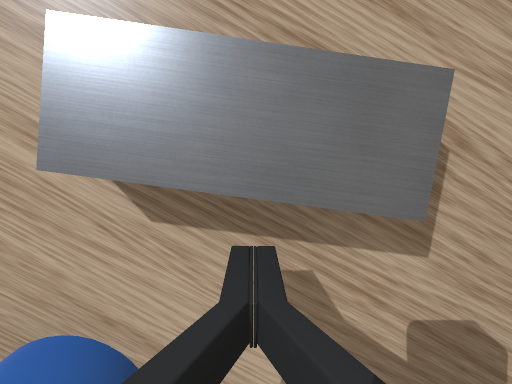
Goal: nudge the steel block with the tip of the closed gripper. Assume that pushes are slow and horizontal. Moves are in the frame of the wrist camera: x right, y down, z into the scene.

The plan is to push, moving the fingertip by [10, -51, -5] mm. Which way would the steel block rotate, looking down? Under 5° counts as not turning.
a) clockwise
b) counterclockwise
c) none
b

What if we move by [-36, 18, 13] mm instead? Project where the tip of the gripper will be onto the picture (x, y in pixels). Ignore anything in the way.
[160, 304]

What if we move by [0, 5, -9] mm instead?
[252, 289]
